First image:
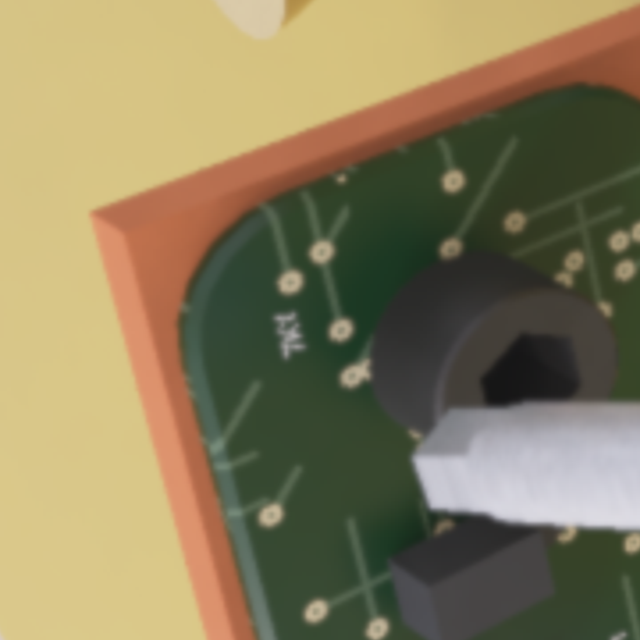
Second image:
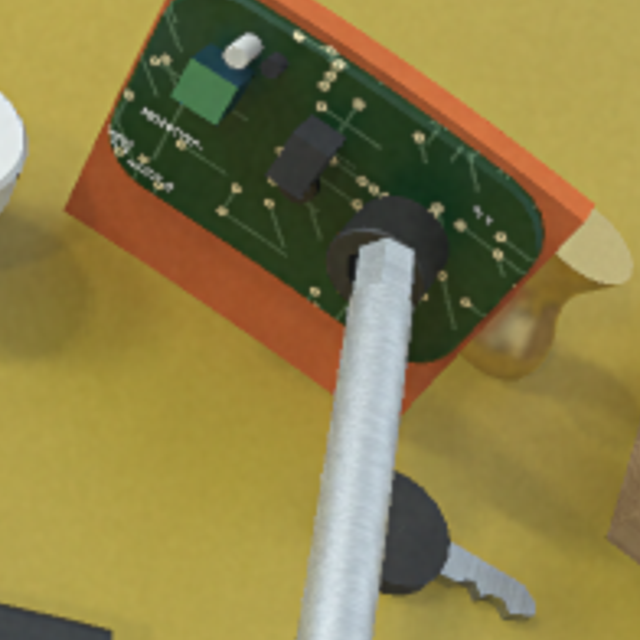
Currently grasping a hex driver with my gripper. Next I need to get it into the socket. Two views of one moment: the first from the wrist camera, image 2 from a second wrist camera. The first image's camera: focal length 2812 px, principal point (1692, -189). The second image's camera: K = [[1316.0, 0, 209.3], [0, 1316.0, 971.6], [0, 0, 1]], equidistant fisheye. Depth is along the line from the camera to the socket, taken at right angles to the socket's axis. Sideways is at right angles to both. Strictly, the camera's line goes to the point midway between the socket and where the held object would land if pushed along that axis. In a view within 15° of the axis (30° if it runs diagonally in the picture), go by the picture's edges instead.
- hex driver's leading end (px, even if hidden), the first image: (465, 460)
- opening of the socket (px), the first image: (531, 382)
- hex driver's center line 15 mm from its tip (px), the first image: (553, 463)
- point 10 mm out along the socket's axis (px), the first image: (598, 421)
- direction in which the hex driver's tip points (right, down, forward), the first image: [-0.72, 0.15, 0.68]
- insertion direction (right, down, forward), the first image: [-0.77, -0.18, 0.61]
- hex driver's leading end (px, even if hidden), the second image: (387, 257)
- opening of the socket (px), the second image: (373, 274)
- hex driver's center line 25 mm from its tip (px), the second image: (369, 387)
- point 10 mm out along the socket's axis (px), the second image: (347, 308)
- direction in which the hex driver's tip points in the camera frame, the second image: [0.16, -0.95, 0.28]
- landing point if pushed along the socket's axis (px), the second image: (404, 235)
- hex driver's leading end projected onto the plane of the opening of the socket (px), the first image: (422, 433)
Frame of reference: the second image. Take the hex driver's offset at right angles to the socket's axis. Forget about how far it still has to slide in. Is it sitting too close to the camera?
Yes
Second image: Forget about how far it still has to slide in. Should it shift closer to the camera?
No
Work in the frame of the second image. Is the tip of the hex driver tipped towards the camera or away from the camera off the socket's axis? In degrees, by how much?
1° towards
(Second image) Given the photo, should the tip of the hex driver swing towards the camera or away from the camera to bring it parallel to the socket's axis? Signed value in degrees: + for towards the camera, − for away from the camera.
-1
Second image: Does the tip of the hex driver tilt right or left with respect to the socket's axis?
left
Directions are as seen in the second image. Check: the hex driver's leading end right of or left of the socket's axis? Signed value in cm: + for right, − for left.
0.01
